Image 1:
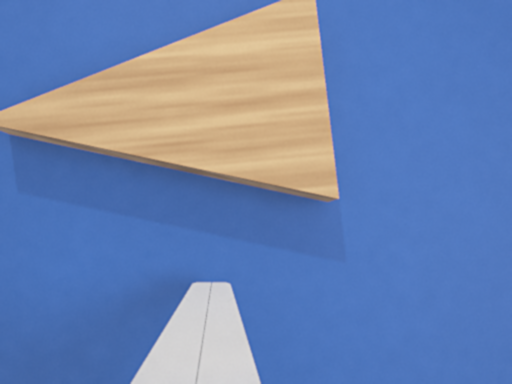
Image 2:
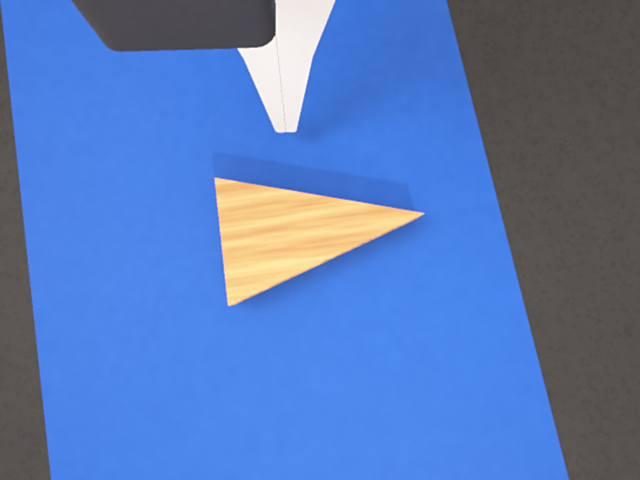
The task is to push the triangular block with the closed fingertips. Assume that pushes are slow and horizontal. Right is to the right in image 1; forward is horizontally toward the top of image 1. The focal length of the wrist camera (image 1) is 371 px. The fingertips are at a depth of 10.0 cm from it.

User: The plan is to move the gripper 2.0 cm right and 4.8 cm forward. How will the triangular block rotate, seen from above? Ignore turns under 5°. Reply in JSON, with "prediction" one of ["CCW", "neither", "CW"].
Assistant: {"prediction": "CCW"}

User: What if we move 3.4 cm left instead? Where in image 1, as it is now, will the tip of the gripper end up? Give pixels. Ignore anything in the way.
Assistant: (84, 289)

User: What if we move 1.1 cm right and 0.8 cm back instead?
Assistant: (254, 319)

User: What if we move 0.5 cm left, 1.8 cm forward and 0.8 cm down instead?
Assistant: (199, 222)

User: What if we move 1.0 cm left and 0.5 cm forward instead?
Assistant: (173, 269)

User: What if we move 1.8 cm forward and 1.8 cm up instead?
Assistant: (205, 220)
